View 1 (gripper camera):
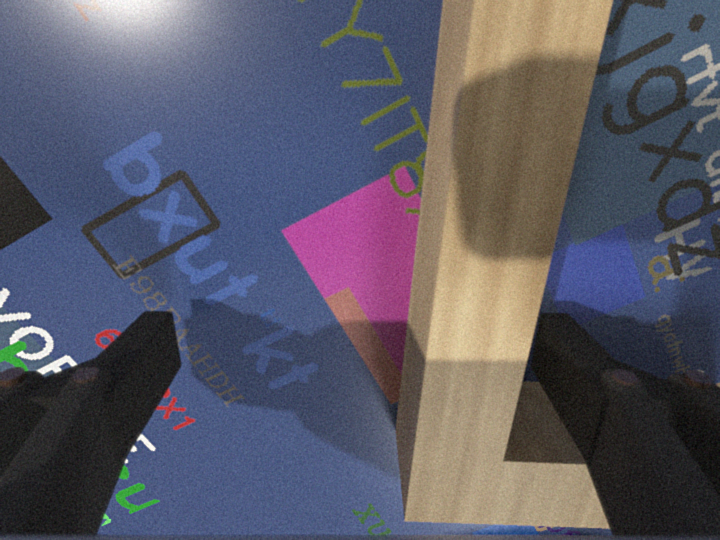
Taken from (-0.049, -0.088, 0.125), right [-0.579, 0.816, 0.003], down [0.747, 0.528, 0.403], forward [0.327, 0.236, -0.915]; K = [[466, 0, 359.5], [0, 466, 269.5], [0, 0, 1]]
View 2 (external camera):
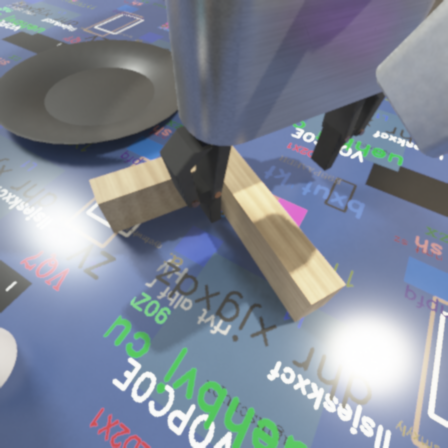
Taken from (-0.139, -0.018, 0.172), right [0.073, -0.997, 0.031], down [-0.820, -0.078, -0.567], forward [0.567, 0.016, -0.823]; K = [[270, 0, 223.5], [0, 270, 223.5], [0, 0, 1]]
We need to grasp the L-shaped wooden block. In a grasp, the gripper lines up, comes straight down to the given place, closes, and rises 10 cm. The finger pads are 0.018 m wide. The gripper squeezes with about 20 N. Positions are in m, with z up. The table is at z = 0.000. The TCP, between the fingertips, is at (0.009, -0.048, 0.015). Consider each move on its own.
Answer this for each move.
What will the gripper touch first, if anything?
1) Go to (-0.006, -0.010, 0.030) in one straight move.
Nothing
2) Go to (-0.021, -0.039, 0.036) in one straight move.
Nothing
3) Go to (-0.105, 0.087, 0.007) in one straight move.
The L-shaped wooden block
